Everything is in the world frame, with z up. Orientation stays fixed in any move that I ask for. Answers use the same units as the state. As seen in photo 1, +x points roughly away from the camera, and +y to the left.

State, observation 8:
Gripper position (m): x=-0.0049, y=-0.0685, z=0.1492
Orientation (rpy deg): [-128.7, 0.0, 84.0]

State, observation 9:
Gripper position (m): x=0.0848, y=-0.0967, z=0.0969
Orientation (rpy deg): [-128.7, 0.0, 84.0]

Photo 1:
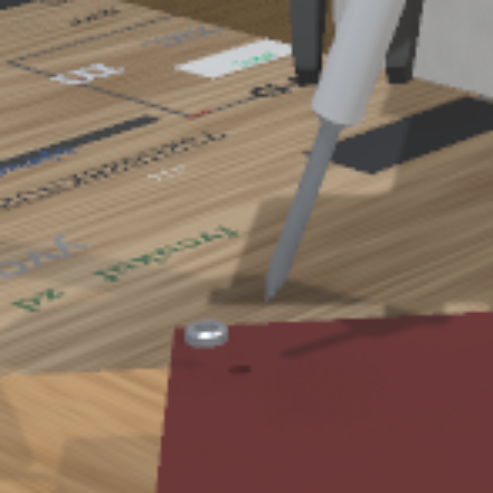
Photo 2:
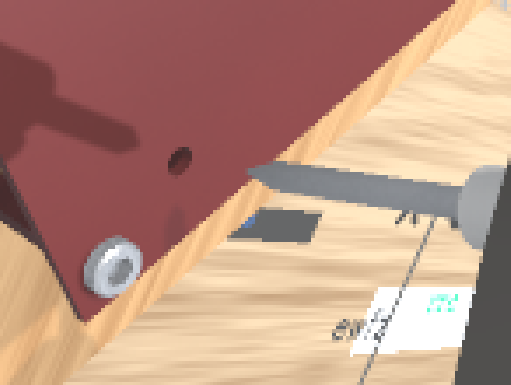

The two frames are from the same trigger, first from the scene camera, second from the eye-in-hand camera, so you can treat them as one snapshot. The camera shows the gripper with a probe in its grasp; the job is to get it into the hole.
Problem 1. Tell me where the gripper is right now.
x=0.0848, y=-0.0967, z=0.0969
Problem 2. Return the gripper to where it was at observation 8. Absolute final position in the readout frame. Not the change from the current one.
x=-0.0049, y=-0.0685, z=0.1492
